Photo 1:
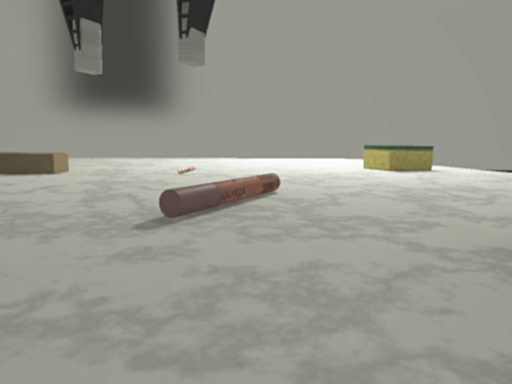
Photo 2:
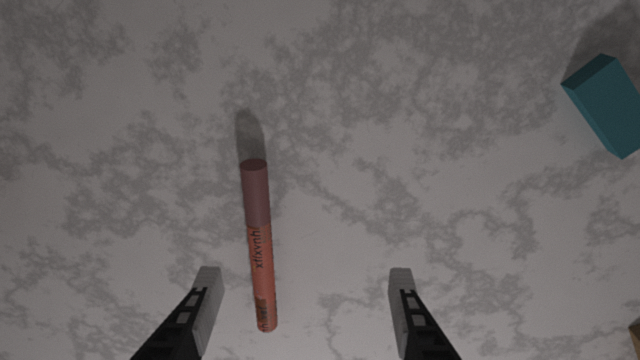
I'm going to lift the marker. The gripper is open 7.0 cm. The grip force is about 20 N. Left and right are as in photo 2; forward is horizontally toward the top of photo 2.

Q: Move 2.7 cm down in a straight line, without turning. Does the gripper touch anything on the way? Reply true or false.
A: false
